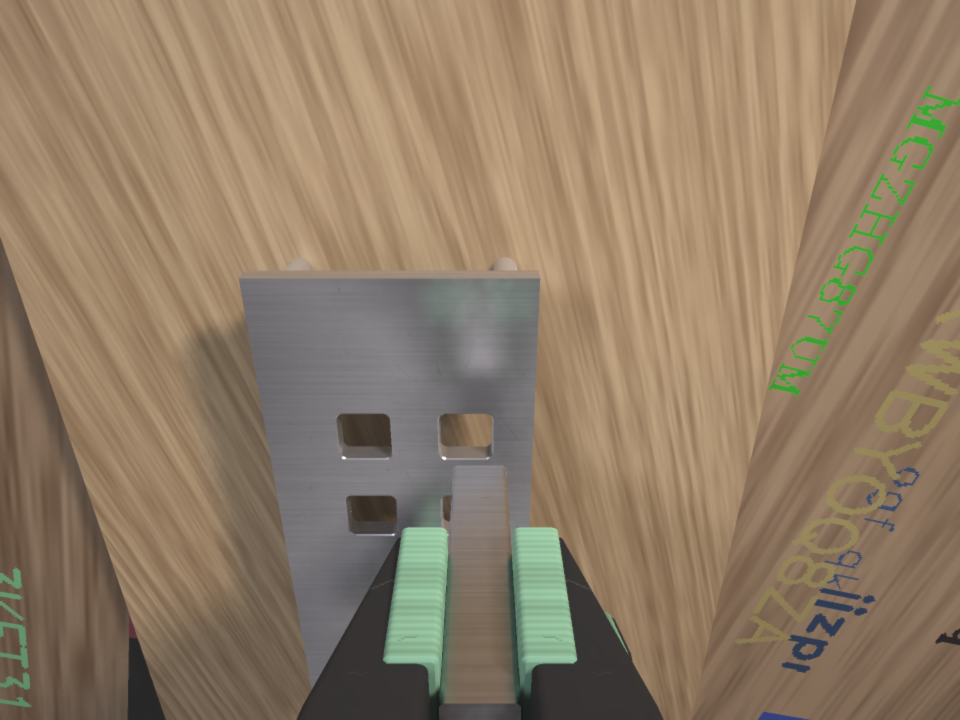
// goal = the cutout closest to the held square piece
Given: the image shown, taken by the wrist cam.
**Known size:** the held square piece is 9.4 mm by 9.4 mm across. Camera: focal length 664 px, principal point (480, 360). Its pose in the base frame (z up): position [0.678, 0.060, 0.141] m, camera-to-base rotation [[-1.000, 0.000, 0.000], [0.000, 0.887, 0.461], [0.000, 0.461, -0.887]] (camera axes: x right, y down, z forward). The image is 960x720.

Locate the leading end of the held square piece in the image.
(479, 487)
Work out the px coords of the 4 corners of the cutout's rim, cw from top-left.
(438, 414), (492, 414), (491, 458), (440, 458)
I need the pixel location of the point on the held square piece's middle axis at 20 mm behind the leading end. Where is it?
(479, 568)
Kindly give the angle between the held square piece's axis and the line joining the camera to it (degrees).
37
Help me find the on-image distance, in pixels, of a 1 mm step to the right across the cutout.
4.9
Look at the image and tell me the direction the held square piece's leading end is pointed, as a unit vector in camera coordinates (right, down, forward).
[0.00, -0.44, 0.90]
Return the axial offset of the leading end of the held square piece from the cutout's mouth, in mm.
17.3
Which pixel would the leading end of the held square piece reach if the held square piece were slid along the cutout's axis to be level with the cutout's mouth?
(479, 432)
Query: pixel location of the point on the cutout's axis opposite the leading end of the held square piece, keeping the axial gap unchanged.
(463, 491)
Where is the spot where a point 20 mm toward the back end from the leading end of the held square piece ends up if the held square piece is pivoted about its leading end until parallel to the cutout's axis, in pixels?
(479, 570)
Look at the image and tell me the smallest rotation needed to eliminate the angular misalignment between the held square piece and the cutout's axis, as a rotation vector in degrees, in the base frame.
[-1, 0, 0]
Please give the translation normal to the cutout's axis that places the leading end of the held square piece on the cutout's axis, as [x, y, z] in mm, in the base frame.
[2.9, 1.0, 0.0]
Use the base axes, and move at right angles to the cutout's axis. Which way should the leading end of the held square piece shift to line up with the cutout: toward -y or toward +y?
+y
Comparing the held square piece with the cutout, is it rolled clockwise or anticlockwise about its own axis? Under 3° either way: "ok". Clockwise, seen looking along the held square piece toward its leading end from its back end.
ok
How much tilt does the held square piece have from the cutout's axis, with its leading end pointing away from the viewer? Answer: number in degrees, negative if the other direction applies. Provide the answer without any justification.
1
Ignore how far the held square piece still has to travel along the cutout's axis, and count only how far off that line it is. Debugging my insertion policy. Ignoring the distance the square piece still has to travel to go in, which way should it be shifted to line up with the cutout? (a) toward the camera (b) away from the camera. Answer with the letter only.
b
